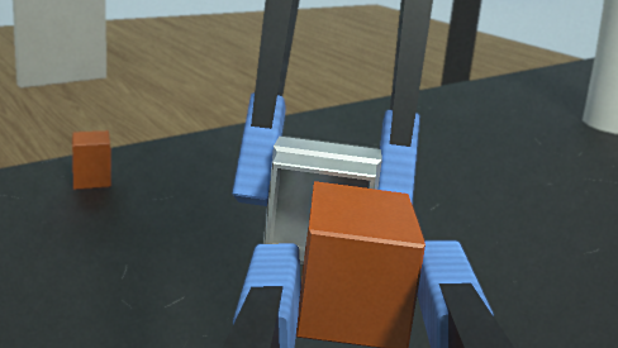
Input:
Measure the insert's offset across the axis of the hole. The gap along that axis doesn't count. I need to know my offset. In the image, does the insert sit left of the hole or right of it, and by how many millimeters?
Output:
Right of it, 10 mm
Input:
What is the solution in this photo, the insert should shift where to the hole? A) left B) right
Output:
A
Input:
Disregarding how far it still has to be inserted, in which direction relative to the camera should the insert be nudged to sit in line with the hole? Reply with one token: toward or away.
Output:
toward
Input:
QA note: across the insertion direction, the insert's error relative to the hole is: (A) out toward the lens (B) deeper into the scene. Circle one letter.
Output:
B
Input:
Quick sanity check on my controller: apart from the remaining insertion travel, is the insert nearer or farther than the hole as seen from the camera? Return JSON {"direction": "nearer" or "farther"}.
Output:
{"direction": "farther"}
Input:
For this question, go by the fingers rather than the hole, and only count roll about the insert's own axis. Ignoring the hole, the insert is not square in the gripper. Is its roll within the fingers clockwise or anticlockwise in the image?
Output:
Clockwise
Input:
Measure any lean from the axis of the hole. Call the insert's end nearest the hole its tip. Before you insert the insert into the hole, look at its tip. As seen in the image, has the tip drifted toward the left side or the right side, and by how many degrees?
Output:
The left side, 3 degrees
